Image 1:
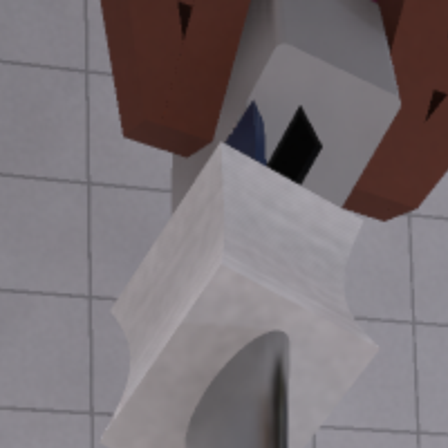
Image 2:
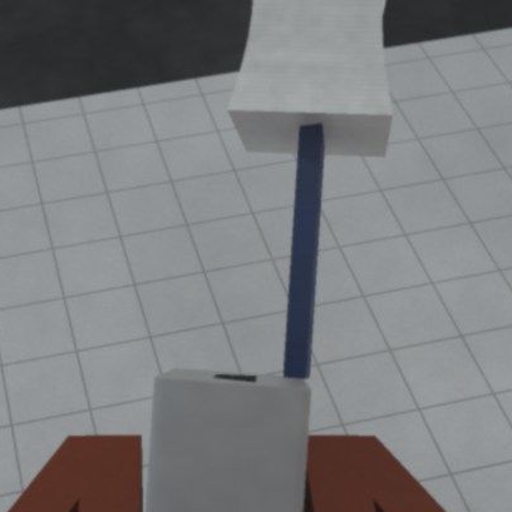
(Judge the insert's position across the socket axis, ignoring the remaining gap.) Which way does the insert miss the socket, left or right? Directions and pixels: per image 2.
right
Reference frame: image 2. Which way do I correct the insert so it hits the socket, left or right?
left
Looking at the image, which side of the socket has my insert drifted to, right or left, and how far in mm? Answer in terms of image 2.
Right, 3.5 mm
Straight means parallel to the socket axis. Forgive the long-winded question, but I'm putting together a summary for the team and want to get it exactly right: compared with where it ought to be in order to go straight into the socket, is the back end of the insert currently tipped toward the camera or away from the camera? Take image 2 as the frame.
Away
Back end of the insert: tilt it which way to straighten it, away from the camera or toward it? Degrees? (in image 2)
Toward the camera, 2°
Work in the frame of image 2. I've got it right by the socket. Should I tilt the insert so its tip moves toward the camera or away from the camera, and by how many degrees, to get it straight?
Tip away from the camera, 2°
